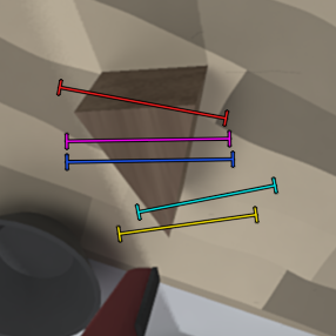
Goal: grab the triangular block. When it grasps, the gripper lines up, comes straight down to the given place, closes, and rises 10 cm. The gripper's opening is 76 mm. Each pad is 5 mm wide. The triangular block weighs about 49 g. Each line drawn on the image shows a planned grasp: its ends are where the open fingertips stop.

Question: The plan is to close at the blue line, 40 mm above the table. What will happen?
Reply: It's held firmly, and lifts cleanly.
